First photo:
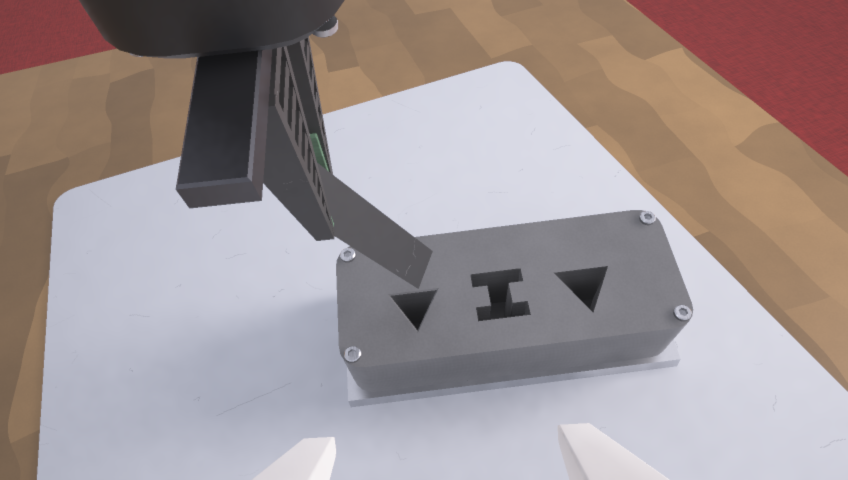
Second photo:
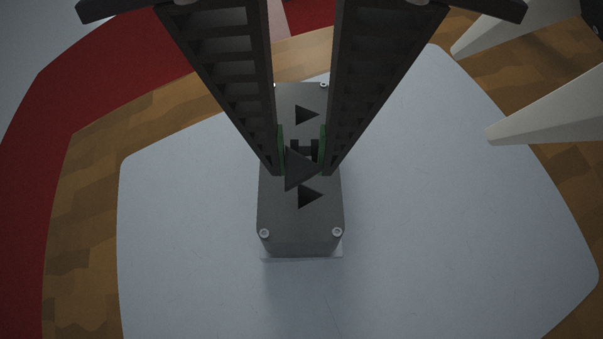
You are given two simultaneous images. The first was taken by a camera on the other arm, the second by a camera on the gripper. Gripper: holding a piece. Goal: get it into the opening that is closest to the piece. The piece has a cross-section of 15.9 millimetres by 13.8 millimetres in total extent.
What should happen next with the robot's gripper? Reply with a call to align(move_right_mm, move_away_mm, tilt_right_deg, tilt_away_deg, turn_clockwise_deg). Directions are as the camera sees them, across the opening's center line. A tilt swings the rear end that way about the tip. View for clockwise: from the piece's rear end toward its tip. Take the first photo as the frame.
align(-3.4, -7.2, 26, 1, -1)
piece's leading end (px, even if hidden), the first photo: [417, 268]
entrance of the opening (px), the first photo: [414, 304]
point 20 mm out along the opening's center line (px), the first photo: [410, 283]
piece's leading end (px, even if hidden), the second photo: [294, 178]
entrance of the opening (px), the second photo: [306, 195]
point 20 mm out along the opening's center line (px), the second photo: [307, 180]
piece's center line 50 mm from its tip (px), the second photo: [296, 173]
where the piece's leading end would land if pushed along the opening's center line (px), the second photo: [295, 191]
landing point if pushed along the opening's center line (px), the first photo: [420, 287]
